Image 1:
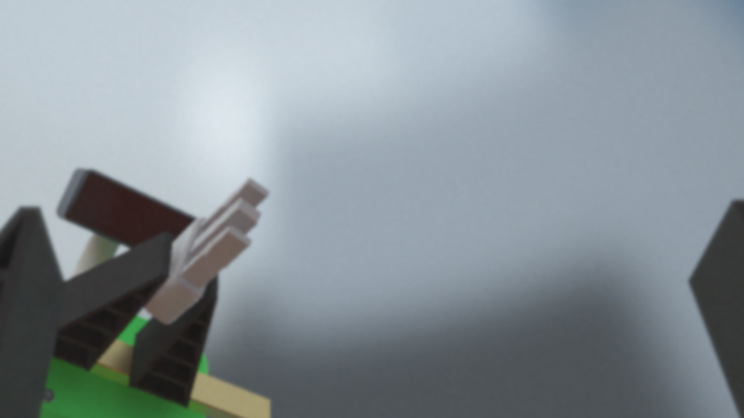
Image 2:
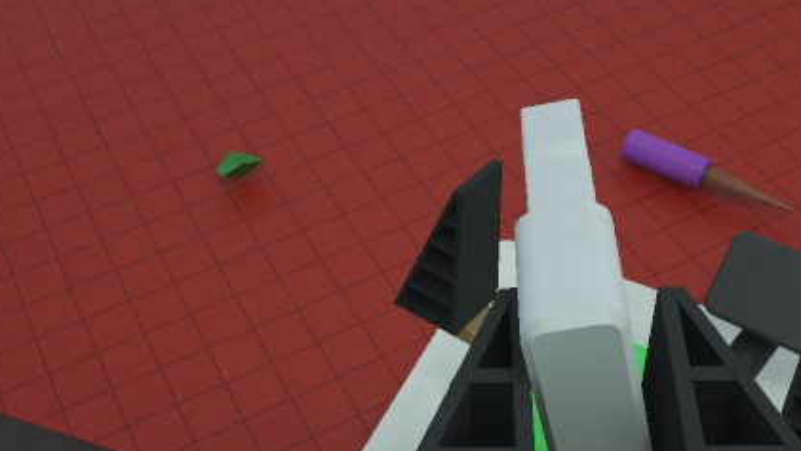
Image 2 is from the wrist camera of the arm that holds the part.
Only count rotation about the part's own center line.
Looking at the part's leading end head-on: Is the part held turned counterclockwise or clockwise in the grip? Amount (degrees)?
12 deg clockwise

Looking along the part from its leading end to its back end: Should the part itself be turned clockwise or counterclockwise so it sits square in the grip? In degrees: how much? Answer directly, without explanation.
12 deg counterclockwise

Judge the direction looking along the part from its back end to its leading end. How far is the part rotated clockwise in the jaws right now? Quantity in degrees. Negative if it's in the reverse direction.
-12

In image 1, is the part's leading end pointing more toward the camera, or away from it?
toward

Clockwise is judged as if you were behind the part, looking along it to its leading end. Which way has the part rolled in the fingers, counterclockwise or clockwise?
counterclockwise
